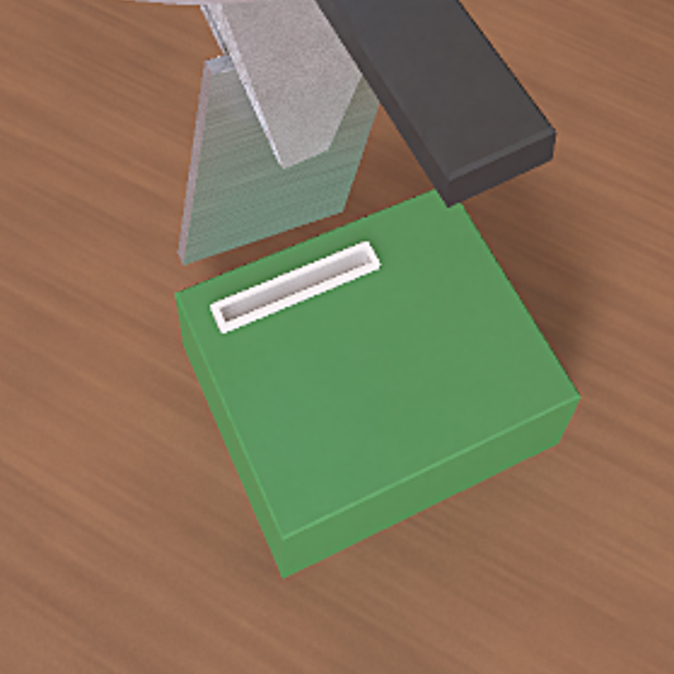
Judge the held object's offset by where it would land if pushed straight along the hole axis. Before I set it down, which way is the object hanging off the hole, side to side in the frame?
Left
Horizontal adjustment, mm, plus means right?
7 mm
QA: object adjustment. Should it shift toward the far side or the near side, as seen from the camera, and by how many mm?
Far side, 5 mm
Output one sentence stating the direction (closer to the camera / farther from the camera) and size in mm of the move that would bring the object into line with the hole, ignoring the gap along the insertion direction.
Move it 5 mm farther from the camera.
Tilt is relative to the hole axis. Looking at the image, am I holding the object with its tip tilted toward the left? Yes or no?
Yes
